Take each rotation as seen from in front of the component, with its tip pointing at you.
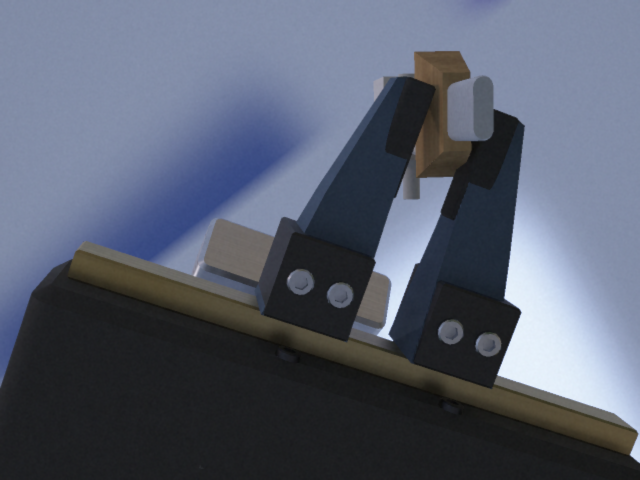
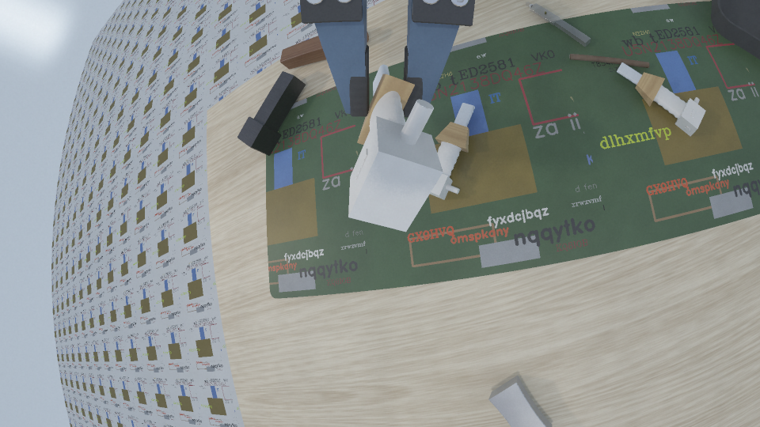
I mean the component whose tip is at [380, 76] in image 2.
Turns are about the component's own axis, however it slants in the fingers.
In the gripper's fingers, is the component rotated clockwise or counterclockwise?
counterclockwise
